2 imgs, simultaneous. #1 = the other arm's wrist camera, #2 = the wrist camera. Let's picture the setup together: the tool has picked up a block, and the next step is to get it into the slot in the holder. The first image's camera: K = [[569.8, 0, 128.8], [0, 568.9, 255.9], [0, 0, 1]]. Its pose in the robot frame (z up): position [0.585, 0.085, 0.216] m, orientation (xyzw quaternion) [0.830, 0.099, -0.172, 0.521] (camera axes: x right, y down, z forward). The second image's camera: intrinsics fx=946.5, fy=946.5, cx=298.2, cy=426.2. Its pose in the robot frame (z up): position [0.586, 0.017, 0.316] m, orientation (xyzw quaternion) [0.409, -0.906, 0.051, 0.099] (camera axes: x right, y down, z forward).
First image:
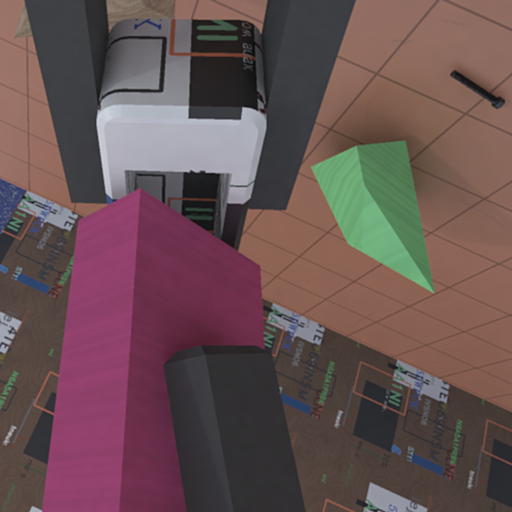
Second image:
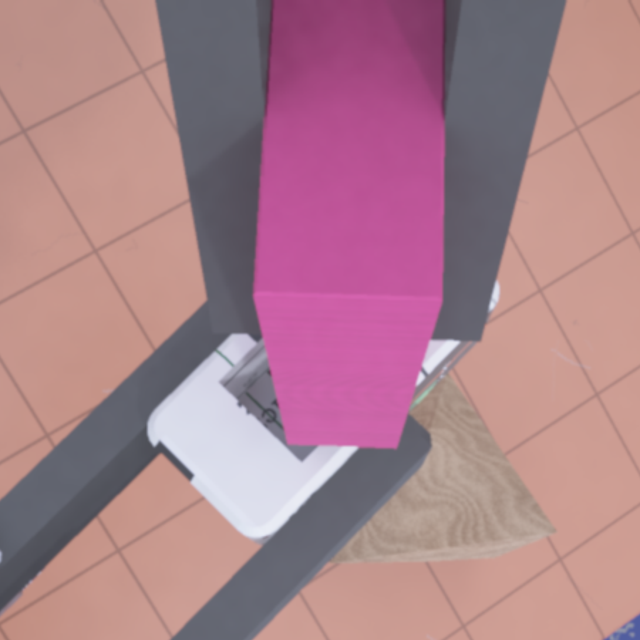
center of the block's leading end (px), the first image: x=173, y=242
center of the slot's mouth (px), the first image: x=175, y=232
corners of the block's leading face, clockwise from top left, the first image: x=78, y=219, x=140, y=186, x=260, y=264, x=199, y=285
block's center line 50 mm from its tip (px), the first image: x=166, y=480
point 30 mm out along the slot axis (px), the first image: x=169, y=358
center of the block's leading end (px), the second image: x=346, y=332
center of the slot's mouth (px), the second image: x=345, y=336
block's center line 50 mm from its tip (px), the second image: x=351, y=199
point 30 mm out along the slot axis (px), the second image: x=344, y=276
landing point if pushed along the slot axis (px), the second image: x=346, y=337
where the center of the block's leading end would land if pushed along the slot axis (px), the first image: x=174, y=232
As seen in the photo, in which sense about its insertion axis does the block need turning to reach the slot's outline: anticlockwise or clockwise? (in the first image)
clockwise
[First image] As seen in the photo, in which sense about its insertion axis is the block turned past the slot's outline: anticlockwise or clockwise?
anticlockwise
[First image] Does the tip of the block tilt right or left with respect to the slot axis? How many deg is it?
left, 1 degree
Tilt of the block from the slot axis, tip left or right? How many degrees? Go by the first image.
left, 1 degree
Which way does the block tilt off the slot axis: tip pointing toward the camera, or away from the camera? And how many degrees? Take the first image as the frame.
toward, 2 degrees
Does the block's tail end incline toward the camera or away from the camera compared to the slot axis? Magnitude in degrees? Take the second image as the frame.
away, 2 degrees
